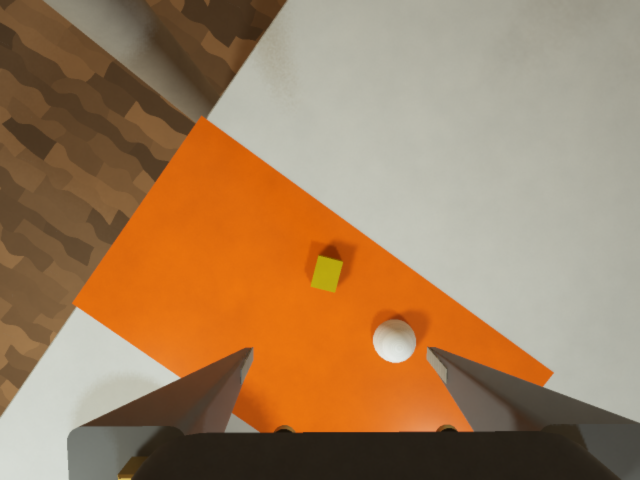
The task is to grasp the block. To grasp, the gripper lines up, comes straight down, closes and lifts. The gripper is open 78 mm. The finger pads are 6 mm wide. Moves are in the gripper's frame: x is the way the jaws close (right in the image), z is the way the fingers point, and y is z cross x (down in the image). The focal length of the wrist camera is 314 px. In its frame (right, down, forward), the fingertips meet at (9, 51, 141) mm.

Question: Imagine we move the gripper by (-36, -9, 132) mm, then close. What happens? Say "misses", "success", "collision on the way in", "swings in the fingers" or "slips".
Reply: collision on the way in
